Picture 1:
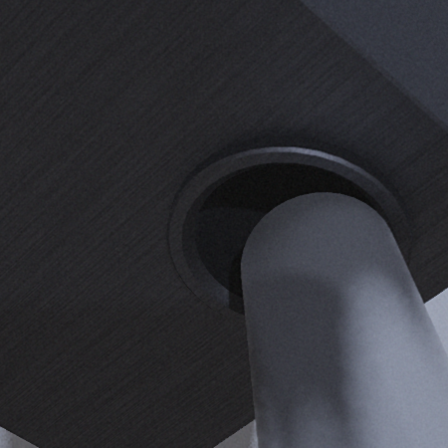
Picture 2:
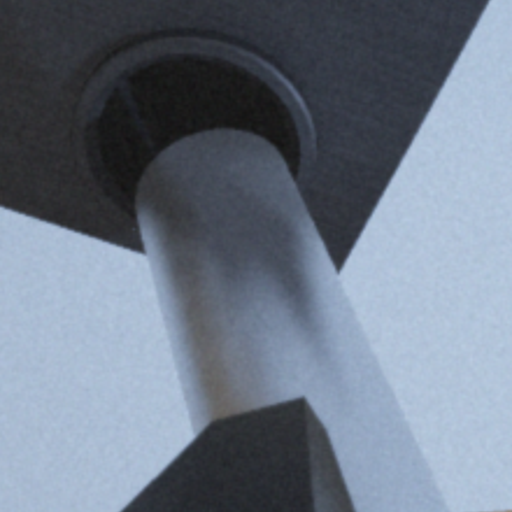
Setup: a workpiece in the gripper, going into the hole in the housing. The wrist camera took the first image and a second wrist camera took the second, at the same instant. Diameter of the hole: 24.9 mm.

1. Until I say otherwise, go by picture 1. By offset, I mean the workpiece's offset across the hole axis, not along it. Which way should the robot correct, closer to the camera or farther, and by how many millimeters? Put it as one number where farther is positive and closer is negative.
+1 mm

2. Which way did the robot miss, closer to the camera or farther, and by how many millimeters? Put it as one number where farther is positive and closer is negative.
-1 mm

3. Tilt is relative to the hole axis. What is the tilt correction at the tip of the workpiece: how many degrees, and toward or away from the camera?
16° toward the camera

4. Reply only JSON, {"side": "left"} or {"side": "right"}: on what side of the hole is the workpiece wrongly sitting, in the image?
{"side": "right"}

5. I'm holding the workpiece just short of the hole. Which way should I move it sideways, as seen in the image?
Left.

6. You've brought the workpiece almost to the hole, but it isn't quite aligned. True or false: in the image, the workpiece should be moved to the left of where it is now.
True

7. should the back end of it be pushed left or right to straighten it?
left

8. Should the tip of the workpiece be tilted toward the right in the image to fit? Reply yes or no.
yes
